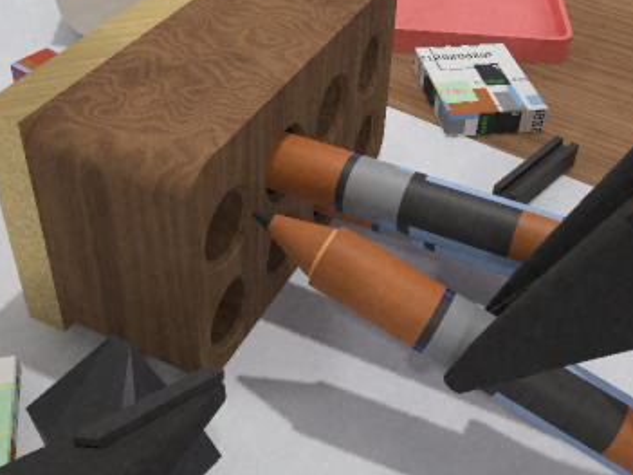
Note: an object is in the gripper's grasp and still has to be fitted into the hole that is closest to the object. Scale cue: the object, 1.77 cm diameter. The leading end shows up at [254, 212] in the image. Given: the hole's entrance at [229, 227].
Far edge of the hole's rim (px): [243, 231]
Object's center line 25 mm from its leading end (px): [335, 261]
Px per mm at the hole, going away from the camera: 1.5
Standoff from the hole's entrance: 0.0060 m
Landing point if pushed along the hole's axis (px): [234, 205]

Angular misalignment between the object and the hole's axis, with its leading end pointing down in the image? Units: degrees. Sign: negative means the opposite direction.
-11.3

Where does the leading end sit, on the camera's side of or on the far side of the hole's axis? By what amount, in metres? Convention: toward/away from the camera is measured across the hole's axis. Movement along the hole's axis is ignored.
0.0014 m to the camera's side

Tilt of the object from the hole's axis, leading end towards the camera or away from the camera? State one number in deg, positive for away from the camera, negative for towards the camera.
-11.1

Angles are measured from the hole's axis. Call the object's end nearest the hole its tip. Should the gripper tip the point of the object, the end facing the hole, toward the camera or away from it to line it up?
Away from it
